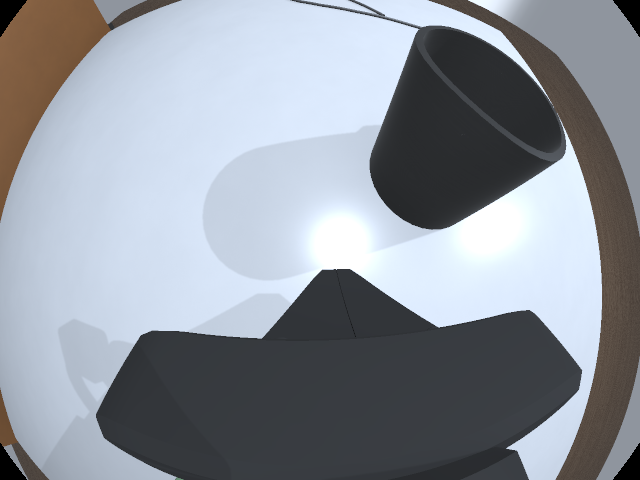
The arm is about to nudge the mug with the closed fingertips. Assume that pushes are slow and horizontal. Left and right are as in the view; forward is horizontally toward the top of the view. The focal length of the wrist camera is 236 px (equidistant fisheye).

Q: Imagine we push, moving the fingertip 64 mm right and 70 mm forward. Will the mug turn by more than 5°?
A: No

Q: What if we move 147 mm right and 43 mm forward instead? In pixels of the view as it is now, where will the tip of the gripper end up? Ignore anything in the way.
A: (534, 206)

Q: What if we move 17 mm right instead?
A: (372, 277)
